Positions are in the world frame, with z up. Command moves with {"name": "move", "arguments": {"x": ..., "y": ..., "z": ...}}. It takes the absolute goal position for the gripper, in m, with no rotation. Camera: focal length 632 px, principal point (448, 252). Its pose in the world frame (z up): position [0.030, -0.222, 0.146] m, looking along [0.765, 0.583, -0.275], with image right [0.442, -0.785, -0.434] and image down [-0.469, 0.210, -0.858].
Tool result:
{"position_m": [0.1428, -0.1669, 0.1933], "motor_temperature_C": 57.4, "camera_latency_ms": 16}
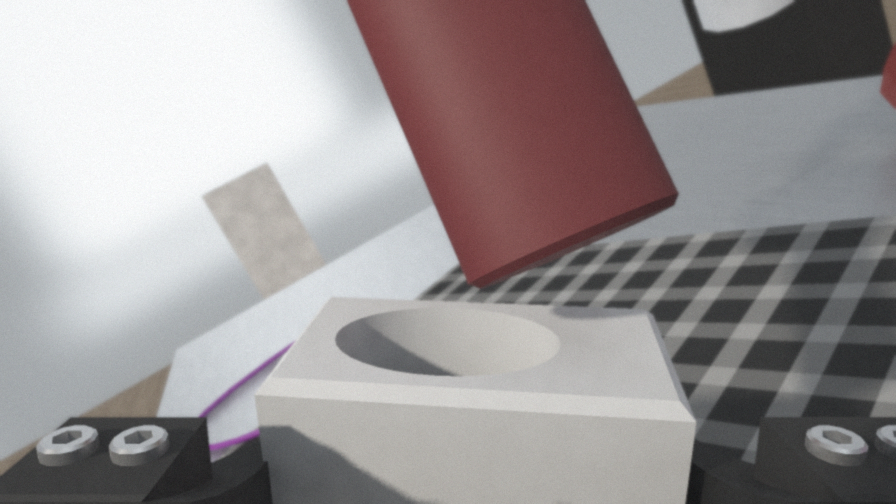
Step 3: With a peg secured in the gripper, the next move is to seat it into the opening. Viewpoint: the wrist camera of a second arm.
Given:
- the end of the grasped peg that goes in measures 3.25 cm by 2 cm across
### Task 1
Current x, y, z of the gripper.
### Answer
[0.1428, -0.1669, 0.1933]
